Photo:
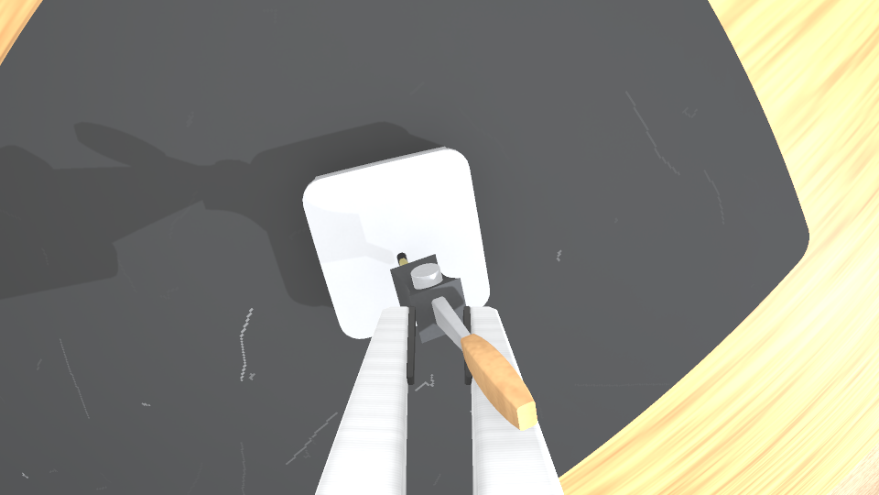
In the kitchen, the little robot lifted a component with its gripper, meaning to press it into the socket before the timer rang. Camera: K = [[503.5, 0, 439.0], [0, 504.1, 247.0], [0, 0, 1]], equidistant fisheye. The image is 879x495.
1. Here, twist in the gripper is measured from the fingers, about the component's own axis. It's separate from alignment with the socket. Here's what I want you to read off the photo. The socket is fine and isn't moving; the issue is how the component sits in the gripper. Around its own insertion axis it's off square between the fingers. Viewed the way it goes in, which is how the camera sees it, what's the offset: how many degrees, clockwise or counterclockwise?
13 degrees counterclockwise

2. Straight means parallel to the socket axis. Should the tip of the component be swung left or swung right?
It should be swung right.
